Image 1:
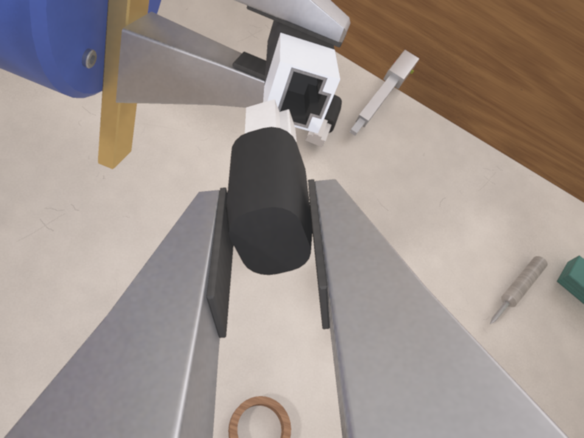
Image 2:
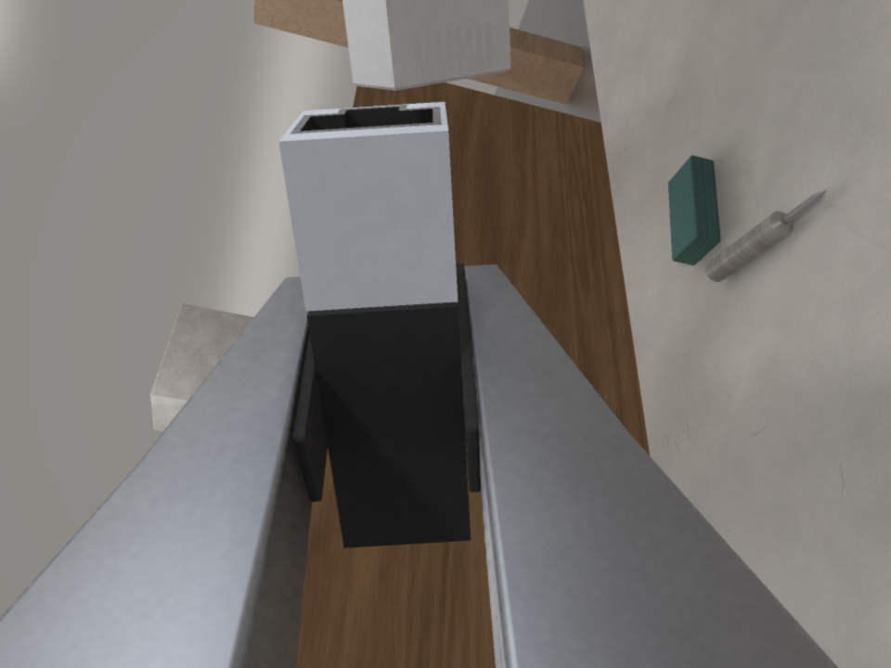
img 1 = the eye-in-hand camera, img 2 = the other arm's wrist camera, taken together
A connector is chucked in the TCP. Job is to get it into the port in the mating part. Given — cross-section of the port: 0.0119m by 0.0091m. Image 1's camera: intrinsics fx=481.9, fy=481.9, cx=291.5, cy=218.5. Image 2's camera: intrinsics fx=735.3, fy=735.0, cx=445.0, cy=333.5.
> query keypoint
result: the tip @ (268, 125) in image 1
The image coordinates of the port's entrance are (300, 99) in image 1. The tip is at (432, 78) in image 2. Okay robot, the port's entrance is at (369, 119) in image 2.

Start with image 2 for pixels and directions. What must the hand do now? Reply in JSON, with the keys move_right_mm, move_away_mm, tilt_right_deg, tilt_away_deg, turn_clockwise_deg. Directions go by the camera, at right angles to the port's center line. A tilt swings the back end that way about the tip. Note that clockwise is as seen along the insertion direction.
{"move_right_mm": -5.9, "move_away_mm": 5.8, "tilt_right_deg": 1, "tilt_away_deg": -2, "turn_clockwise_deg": 34}
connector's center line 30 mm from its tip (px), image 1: (270, 210)
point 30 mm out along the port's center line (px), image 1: (303, 179)
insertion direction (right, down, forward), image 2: [0.06, 0.89, 0.46]
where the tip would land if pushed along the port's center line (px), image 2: (435, 127)
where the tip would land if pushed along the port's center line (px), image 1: (269, 115)

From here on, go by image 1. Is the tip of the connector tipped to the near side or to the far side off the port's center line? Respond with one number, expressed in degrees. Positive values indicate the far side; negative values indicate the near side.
+1
